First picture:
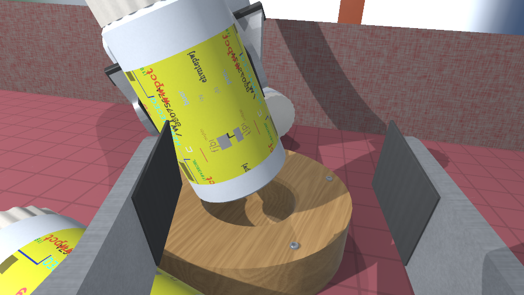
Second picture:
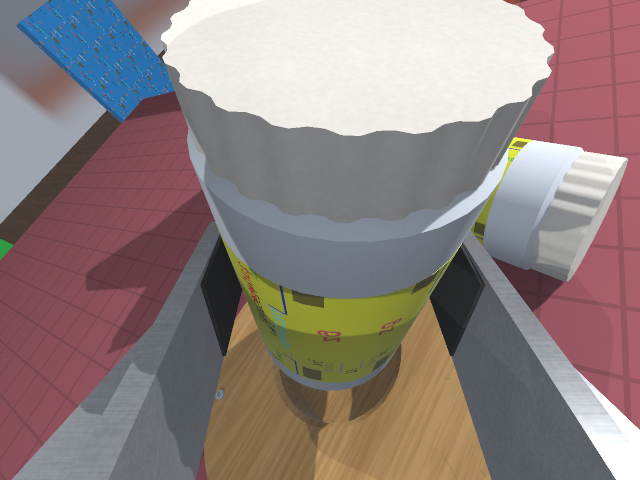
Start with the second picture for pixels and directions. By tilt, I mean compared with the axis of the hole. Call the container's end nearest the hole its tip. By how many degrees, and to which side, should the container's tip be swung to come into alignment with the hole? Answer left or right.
25 degrees, right
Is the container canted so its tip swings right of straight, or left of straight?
Left
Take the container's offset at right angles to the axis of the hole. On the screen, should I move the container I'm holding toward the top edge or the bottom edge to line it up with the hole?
bottom
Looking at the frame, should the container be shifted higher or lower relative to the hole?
Lower
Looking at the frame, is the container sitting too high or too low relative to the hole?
Too high
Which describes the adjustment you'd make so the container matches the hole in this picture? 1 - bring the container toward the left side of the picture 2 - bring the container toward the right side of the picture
1
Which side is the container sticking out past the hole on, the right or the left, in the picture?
right
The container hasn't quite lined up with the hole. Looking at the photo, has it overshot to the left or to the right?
It has overshot to the right.
